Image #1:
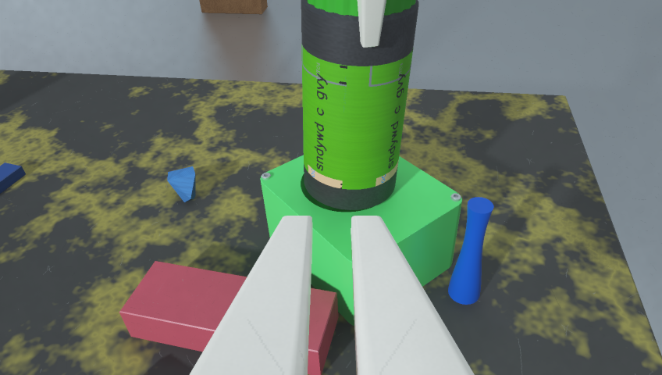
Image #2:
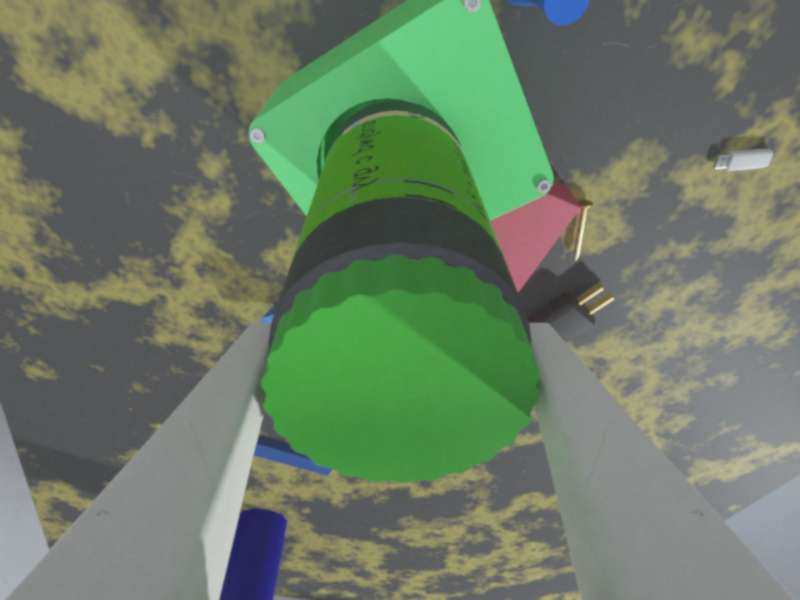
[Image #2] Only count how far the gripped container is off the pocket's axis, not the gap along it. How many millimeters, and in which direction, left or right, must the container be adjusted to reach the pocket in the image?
3.6 mm, left
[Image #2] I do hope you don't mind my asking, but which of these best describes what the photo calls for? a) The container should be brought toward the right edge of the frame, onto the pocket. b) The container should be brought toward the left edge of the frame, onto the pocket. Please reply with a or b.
b
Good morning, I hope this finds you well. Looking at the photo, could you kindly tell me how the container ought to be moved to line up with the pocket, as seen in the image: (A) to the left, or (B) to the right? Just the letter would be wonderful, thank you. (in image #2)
A
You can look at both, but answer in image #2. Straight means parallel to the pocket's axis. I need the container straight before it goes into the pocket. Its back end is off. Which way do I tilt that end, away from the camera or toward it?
Away from the camera.
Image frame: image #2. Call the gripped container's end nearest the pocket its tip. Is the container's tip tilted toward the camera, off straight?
No.
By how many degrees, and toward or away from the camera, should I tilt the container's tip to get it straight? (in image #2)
4 degrees, toward the camera.
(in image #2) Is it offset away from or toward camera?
Toward
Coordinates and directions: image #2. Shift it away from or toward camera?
Away
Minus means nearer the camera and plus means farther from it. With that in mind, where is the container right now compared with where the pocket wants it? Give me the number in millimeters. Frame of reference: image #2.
-1.0 mm
